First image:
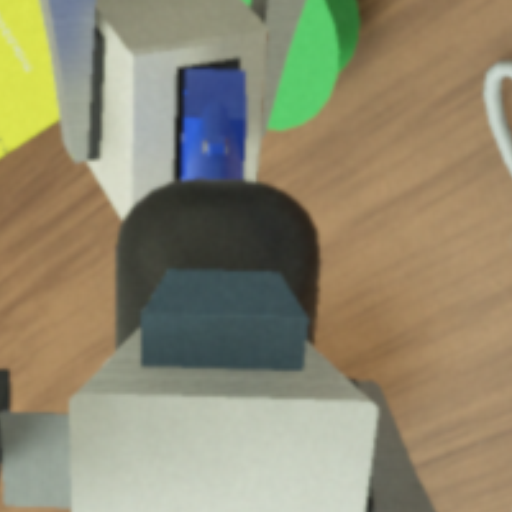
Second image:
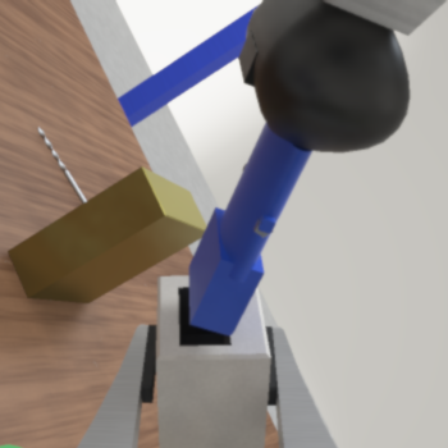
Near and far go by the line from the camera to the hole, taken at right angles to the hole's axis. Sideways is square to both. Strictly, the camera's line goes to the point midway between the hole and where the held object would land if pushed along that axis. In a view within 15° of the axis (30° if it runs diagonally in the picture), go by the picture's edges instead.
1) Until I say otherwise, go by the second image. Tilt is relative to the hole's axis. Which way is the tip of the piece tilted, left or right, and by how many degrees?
Left, 21.1 degrees
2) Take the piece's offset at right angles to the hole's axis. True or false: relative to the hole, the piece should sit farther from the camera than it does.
True
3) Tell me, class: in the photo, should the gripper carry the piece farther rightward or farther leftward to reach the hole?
It should carry it farther leftward.
